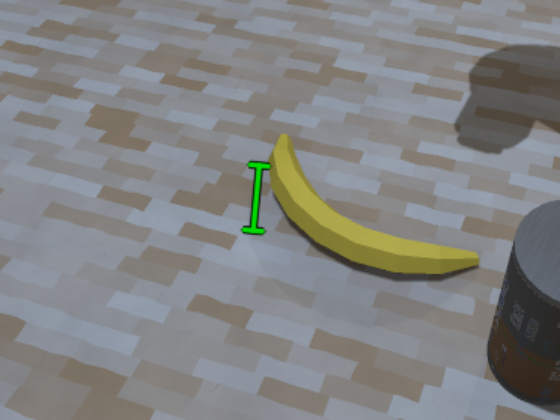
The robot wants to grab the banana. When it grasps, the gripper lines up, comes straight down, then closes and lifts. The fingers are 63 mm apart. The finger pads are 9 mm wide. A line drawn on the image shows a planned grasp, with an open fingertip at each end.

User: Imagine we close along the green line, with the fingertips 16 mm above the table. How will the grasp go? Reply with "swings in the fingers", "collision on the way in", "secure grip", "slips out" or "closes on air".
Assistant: closes on air
